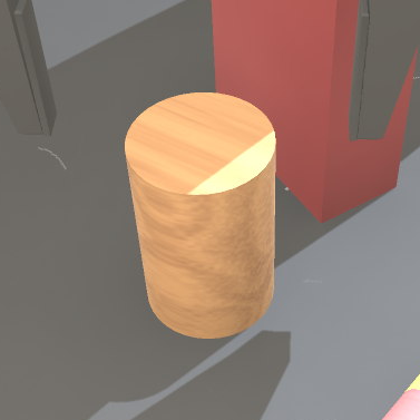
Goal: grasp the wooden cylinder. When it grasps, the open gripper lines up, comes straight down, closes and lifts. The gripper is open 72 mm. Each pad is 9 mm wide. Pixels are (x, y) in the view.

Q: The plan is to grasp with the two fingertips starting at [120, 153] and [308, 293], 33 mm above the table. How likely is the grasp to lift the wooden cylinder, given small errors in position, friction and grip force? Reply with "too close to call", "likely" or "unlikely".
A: likely
